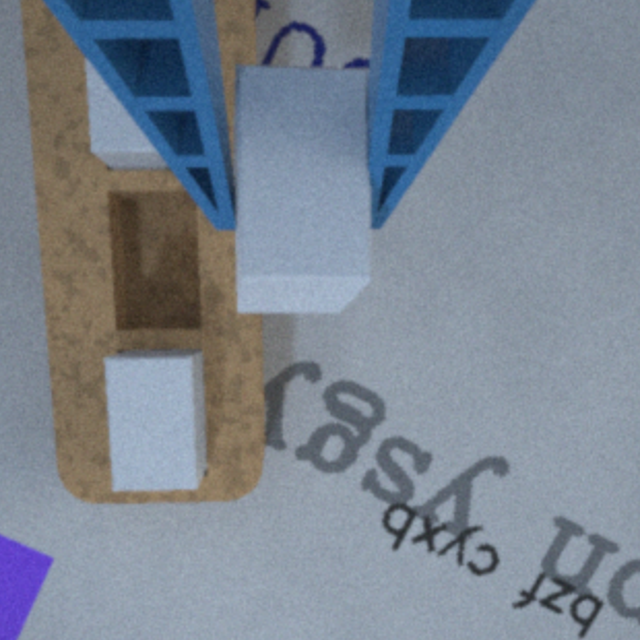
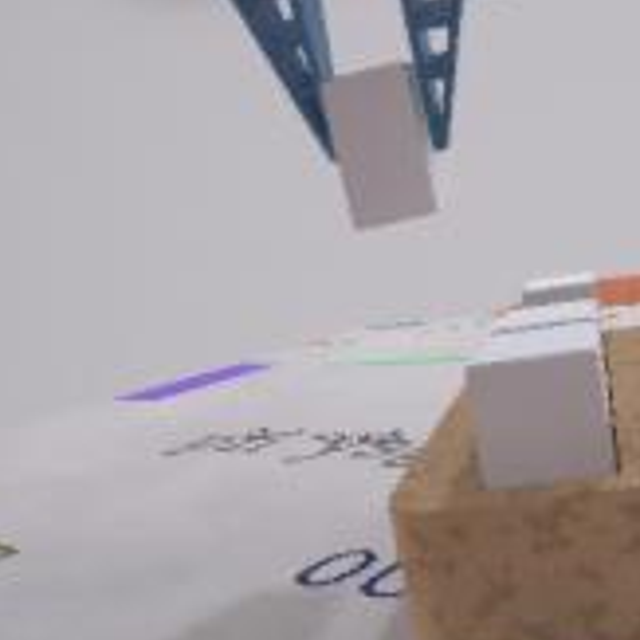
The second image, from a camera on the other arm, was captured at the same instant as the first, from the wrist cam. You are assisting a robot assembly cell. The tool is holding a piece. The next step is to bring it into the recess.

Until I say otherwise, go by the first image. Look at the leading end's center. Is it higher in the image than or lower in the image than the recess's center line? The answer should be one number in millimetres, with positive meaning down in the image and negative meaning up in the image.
-3.0
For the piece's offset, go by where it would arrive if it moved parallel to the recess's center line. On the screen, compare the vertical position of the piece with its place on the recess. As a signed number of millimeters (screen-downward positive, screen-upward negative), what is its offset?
-3.0 mm
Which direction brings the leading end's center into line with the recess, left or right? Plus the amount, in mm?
Left, 29.3 mm
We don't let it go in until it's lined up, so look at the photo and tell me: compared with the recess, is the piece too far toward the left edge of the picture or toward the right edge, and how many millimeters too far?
Toward the right edge, 29.3 mm
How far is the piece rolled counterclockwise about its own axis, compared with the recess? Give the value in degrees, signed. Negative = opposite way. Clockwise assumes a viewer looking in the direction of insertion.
0
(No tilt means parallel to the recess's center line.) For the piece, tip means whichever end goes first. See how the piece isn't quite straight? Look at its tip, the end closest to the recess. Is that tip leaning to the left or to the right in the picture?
Left
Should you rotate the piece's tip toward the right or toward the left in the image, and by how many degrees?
Toward the right, 4°
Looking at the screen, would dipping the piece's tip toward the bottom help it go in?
No
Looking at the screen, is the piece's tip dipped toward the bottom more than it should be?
Yes
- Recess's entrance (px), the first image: (155,261)
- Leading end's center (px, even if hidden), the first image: (286,231)
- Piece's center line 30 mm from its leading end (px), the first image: (303,177)
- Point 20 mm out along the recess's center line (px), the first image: (140,255)
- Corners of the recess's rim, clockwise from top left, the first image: (107,191), (196,191), (201,329), (115,330)
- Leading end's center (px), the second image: (407,211)
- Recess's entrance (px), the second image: (565,371)
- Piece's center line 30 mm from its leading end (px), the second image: (376,78)
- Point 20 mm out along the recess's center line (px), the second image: (552,283)
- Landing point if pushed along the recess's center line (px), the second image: (435,390)
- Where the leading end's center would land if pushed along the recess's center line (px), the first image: (285,248)
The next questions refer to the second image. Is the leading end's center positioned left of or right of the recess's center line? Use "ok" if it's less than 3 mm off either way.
Left
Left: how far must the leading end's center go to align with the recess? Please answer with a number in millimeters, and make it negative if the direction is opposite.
-29.4
